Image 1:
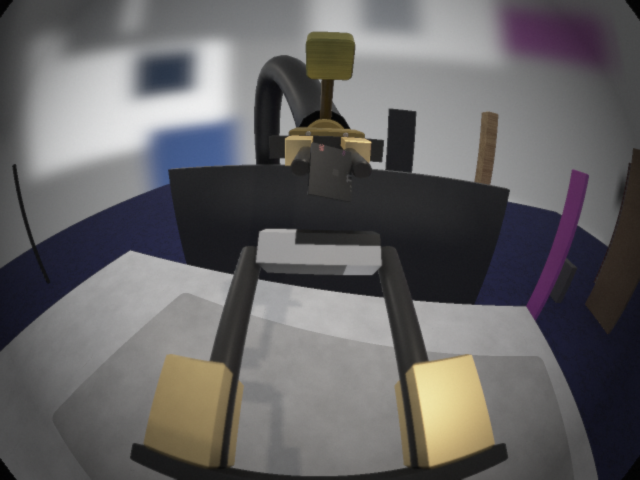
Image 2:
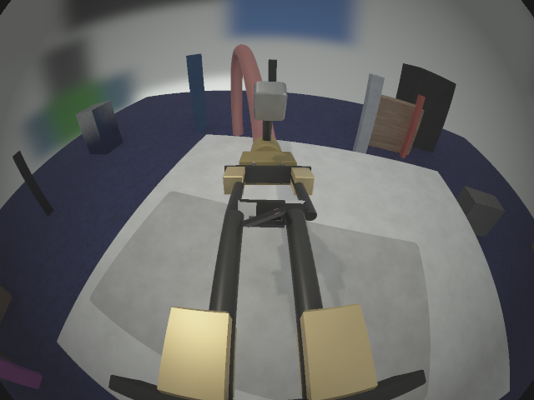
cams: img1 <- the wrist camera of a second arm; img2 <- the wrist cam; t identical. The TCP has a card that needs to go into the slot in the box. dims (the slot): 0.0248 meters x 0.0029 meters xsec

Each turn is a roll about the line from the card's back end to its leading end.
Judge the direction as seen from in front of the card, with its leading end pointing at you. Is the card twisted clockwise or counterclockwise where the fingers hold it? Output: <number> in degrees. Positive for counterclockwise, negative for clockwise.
-19
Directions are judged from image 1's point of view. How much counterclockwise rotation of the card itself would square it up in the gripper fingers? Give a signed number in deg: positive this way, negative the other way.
19
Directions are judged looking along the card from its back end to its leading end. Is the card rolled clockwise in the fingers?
no
